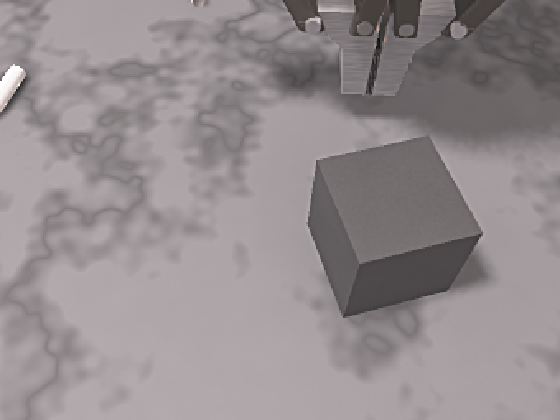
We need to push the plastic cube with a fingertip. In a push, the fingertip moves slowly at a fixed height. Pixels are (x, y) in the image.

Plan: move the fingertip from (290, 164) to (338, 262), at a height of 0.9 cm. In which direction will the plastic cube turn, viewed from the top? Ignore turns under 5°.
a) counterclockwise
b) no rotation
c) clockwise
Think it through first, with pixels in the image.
In the image, it goes mostly down.
The center of mass is at (385, 228). Projected to the push's height, it's at (380, 241).
The push's line passes left of the center of mass.
Pushing down, left of the center of mass, turns it counterclockwise.
Answer: a
